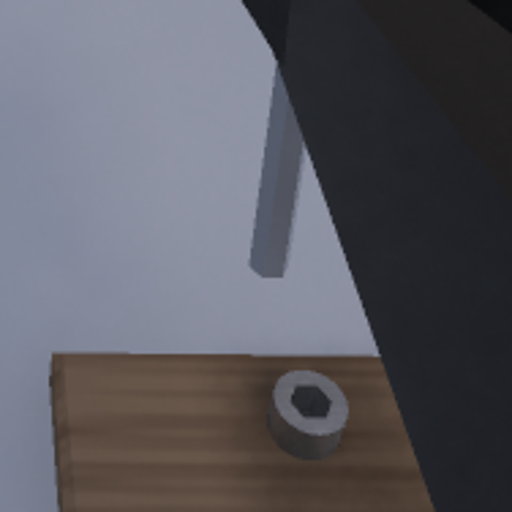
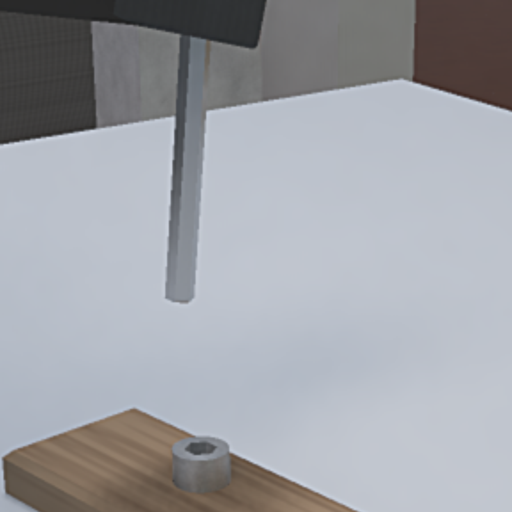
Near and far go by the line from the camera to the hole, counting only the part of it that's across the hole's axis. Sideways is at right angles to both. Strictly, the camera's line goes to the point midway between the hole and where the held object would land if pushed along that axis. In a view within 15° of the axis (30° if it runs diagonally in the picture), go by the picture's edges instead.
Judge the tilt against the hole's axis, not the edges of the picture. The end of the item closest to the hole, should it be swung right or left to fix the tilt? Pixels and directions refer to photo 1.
It should be swung left.

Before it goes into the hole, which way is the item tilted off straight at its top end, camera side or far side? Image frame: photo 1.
Far side

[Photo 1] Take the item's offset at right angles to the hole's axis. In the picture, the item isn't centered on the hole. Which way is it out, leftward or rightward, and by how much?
Leftward, 9.2 mm

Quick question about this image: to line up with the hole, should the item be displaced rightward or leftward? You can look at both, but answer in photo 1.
It should be displaced rightward.

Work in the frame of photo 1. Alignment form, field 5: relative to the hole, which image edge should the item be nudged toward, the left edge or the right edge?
Right edge
